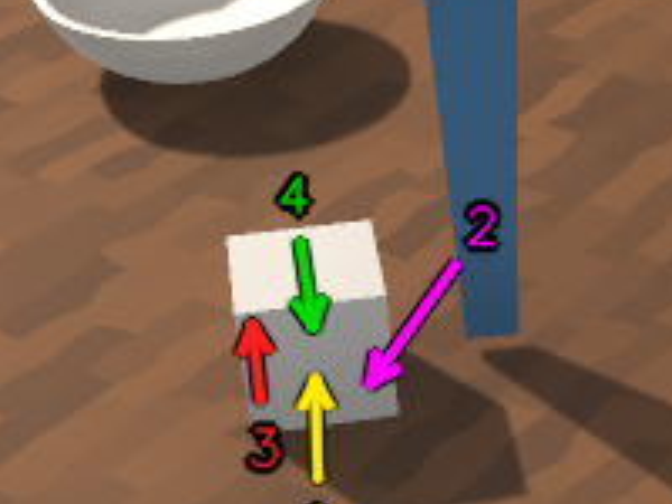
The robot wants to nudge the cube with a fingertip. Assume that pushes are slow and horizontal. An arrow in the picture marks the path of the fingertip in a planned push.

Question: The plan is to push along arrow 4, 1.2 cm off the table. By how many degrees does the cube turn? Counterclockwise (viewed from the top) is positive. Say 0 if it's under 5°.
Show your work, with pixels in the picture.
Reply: The push goes from (300, 242) to (313, 327).
In the picture, it goes mostly down.
The center of mass is at (312, 325). Projected to the push's height, it's at (314, 341).
The push's line passes through the center of mass.
Pushing down, through the center of mass, slides it with almost no turn.
Answer: 0
